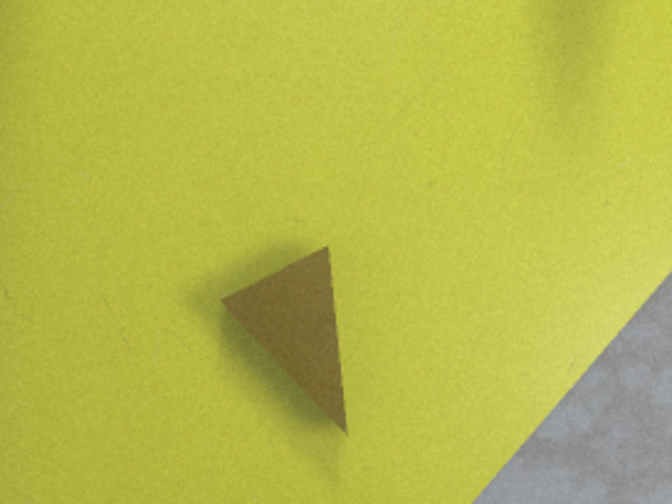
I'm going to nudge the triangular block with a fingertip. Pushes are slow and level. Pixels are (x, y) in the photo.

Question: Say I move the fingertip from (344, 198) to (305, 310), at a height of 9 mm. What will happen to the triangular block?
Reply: It slides along with almost no turn.
